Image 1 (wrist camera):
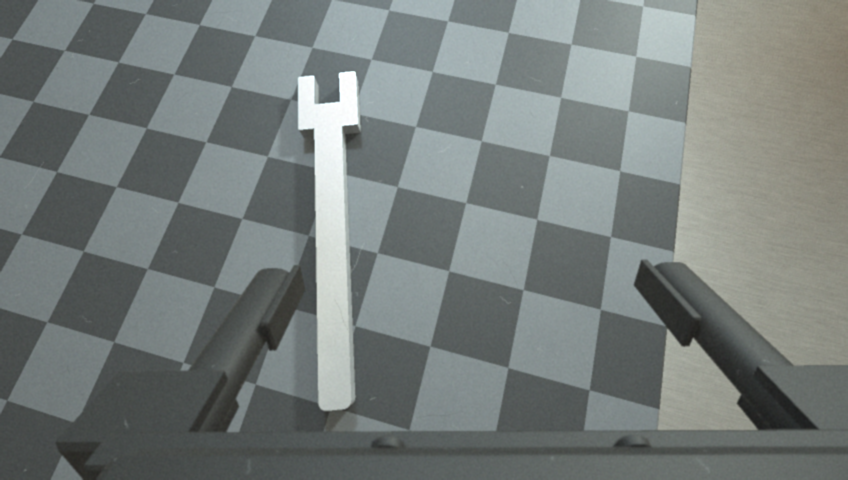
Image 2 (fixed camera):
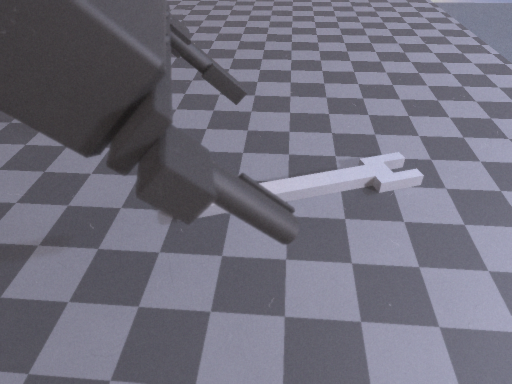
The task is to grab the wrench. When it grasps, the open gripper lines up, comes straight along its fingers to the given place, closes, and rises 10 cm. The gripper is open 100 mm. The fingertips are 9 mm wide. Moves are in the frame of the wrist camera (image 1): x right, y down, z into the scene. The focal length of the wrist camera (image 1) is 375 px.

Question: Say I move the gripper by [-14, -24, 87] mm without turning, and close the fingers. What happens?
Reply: A finger hits the wrench on the way in.

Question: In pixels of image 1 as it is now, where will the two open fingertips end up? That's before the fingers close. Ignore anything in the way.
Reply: [330, 215] and [517, 212]

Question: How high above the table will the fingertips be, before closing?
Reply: 8 mm
